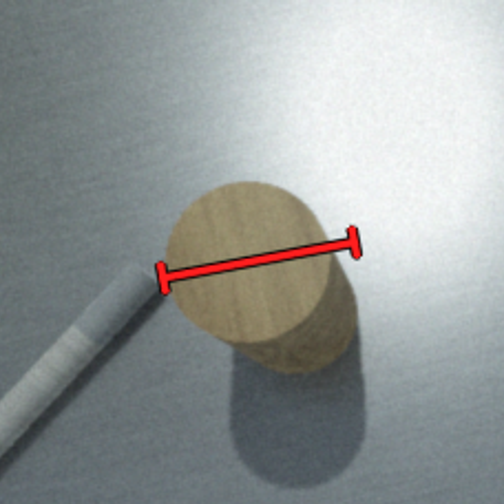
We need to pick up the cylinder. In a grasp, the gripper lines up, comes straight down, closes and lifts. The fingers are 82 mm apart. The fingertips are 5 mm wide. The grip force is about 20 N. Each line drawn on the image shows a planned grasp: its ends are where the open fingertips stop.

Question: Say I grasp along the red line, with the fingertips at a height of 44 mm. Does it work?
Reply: Yes.
